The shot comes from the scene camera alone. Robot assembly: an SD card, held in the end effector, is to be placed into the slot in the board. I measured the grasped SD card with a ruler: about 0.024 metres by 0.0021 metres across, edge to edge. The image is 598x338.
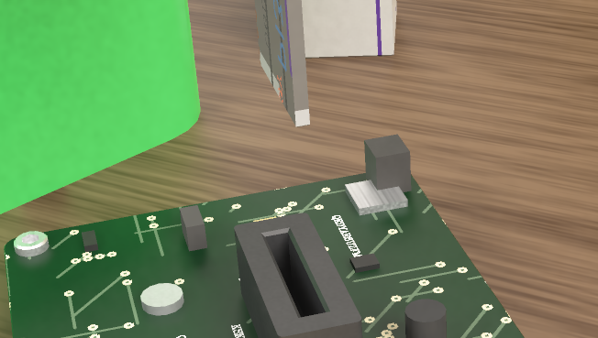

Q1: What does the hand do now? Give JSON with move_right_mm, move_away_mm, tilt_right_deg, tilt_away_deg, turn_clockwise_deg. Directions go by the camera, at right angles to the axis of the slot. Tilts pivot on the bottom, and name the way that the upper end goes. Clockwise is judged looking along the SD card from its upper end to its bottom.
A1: {"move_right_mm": -0.8, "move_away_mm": 0.4, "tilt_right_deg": 0, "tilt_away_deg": 0, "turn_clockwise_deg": 0}

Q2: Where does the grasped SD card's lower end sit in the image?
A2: [283, 93]

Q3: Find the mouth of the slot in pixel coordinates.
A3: [293, 270]

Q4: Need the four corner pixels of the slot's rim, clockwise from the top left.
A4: [264, 233], [287, 229], [325, 310], [300, 315]

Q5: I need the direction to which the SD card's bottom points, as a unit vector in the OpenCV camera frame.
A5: [0.08, 0.86, 0.51]

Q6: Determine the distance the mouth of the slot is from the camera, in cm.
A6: 21.8 cm

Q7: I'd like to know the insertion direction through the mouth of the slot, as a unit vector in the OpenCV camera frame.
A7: [0.08, 0.86, 0.51]

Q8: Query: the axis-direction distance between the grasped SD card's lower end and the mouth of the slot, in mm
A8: 32.4 mm

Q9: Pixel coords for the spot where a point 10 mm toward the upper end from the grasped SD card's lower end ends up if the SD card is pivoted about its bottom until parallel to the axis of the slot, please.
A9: [278, 32]

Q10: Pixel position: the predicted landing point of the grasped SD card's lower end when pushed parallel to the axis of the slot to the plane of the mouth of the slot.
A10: [298, 271]

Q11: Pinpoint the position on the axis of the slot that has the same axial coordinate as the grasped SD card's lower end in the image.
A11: [278, 92]
